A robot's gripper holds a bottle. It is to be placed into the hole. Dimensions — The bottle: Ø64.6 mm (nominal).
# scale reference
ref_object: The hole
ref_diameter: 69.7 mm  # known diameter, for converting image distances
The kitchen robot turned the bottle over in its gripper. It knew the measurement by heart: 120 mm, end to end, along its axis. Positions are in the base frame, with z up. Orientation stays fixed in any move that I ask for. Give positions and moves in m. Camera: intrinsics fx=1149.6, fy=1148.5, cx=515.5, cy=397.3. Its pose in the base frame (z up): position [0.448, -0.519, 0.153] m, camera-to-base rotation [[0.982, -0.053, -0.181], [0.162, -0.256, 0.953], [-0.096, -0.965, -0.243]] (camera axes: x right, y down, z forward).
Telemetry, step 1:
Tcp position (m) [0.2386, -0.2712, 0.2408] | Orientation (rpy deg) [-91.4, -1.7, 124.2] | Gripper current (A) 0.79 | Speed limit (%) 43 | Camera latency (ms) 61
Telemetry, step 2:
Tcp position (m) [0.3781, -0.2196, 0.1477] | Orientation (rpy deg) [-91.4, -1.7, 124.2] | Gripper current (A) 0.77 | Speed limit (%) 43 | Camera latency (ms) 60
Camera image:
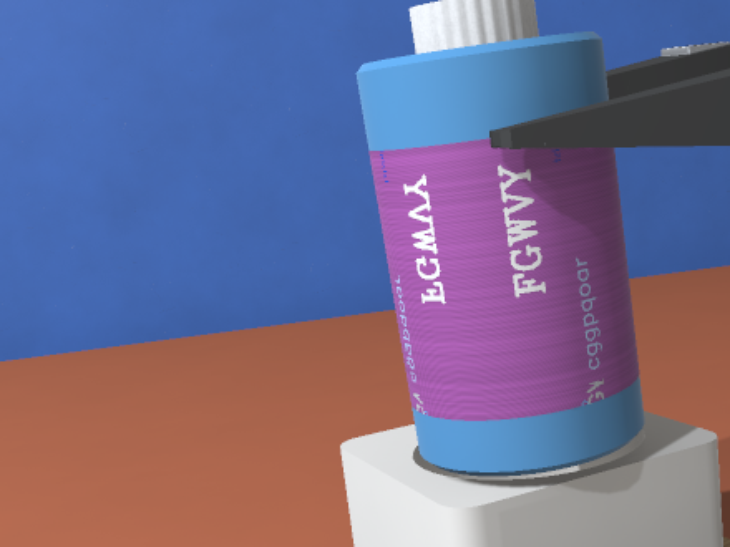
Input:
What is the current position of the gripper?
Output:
[0.3781, -0.2196, 0.1477]
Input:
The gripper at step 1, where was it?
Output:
[0.2386, -0.2712, 0.2408]
